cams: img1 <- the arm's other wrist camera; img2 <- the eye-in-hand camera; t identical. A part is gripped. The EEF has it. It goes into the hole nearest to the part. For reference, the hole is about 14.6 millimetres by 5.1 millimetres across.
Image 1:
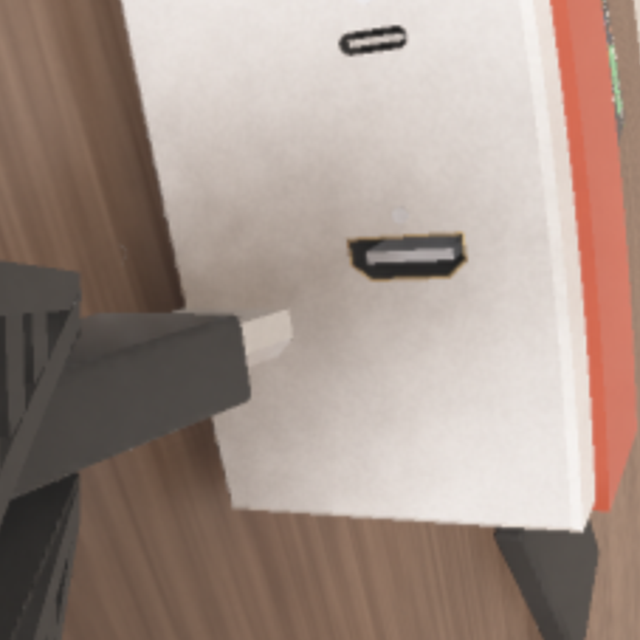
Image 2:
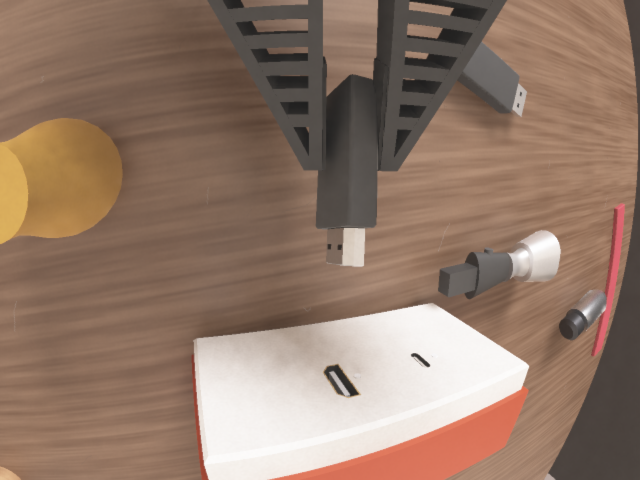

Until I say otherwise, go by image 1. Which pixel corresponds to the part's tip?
(239,330)
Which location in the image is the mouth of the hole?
(407,257)
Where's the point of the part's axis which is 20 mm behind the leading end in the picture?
(72,386)
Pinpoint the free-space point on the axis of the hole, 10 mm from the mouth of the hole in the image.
(376,281)
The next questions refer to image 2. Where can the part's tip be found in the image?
(342,264)
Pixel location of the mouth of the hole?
(339,380)
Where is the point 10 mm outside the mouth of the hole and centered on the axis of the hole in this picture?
(341,349)
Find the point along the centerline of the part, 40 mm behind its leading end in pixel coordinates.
(346,110)
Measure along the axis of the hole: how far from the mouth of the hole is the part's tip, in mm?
30.9 mm
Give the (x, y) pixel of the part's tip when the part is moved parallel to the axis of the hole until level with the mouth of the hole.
(337,368)
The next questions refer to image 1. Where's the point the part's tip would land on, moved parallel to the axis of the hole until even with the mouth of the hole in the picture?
(362,246)
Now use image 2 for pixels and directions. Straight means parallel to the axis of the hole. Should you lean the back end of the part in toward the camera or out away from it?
toward
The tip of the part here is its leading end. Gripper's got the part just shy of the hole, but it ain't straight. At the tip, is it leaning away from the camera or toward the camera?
Toward
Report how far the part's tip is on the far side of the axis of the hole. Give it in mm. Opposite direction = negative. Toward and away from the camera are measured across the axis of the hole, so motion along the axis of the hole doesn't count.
5.9
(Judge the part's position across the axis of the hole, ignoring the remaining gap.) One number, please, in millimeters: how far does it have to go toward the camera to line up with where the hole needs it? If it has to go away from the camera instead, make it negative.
+5.9 mm
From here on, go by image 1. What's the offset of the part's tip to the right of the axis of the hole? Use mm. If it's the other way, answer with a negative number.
-5.9
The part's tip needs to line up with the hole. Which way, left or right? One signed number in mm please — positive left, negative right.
-5.9
